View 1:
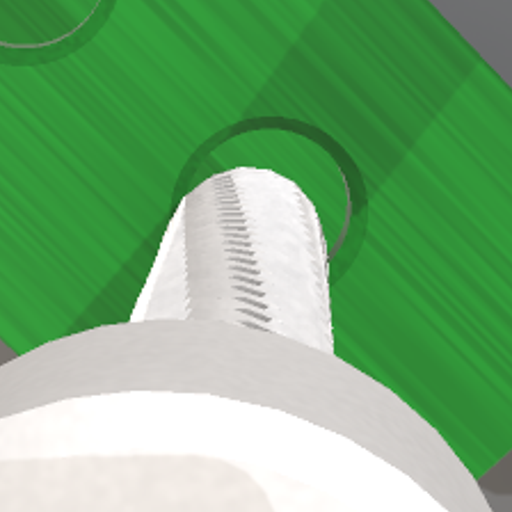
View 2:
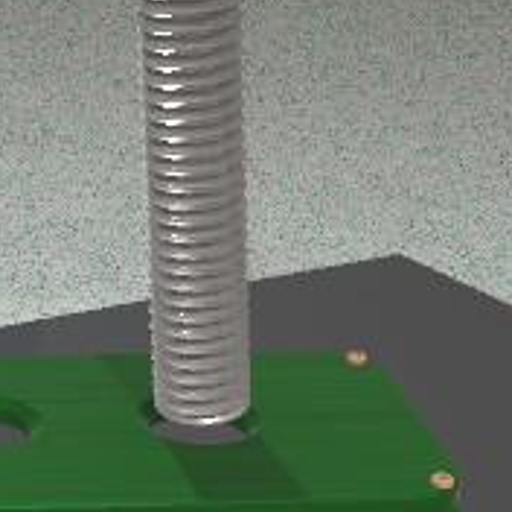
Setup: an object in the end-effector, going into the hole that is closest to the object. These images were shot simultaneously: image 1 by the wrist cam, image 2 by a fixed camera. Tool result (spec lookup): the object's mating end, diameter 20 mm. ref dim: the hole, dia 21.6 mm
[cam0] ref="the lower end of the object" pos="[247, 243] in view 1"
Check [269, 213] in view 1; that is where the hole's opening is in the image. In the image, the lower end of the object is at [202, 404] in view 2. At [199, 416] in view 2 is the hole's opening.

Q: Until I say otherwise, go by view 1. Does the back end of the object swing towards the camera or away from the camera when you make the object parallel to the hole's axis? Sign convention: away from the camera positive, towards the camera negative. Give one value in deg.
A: 4
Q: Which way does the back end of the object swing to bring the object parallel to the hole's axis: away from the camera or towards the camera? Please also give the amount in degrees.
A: 4° away
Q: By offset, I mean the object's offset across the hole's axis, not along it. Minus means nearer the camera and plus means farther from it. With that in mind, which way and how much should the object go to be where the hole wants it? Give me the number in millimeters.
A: -1.5 mm
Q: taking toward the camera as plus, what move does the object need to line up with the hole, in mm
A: +1.5 mm
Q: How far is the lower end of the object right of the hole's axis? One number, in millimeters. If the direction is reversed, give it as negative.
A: -3.8
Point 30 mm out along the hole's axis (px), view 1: [294, 282]
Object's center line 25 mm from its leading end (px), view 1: [238, 295]
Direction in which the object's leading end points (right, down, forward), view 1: [0.10, -0.14, 0.98]
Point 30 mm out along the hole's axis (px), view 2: [208, 278]
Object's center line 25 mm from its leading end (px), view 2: [198, 290]
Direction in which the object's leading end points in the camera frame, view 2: [0.06, 0.91, 0.41]
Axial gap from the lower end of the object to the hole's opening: 4.7 mm
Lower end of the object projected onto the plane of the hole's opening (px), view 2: [200, 425]
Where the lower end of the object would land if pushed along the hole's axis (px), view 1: [244, 233]
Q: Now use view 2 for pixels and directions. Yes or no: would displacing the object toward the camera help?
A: No
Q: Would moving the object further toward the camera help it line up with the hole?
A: No
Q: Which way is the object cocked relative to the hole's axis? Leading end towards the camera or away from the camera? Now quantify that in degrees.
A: 4° away
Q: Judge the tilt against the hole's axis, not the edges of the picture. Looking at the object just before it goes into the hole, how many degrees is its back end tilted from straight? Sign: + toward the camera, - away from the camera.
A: +4°
